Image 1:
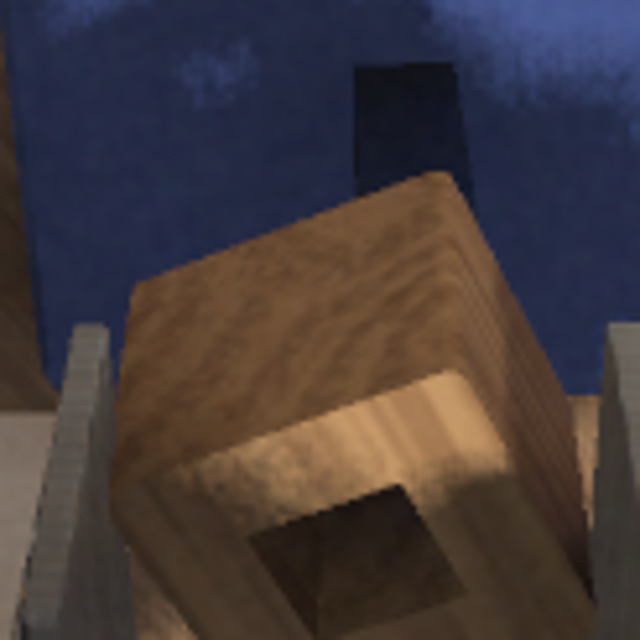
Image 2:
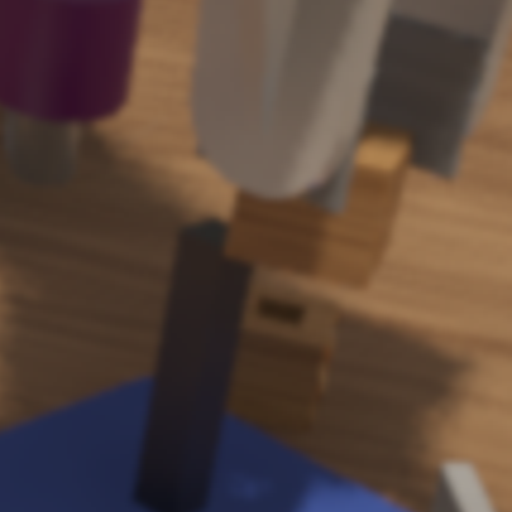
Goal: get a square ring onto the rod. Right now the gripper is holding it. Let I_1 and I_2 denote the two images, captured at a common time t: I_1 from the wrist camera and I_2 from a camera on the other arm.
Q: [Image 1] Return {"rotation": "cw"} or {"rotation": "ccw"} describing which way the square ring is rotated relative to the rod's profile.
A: {"rotation": "ccw"}
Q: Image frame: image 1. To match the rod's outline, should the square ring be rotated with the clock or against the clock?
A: with
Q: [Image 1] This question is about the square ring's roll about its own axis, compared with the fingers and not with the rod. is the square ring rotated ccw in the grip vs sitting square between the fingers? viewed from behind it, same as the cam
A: yes
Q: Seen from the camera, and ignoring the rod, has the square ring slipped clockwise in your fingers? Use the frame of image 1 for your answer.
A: No
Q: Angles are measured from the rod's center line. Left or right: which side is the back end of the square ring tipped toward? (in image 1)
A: Left
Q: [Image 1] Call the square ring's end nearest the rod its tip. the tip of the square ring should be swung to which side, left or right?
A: left
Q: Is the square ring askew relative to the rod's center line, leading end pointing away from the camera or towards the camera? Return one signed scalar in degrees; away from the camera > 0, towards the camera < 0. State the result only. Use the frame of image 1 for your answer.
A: -0.8
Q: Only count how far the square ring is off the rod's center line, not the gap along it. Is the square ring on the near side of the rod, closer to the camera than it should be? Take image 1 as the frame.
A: Yes
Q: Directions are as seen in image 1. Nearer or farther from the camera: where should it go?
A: farther
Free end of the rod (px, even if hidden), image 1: (441,492)
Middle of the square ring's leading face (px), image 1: (357,350)
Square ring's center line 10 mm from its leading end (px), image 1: (357,468)
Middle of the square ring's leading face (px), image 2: (307,251)
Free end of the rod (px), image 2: (219,232)
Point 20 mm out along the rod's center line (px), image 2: (244,98)
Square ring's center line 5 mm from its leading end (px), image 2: (314,217)
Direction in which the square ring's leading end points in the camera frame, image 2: [-0.10, 0.90, 0.42]
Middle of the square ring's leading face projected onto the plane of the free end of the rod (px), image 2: (307,254)
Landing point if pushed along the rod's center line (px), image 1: (356,344)
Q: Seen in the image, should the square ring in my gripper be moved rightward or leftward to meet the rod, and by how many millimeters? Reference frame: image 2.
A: Leftward, 12.5 mm
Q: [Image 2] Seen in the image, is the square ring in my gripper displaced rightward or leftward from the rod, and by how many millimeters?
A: Rightward, 12.5 mm
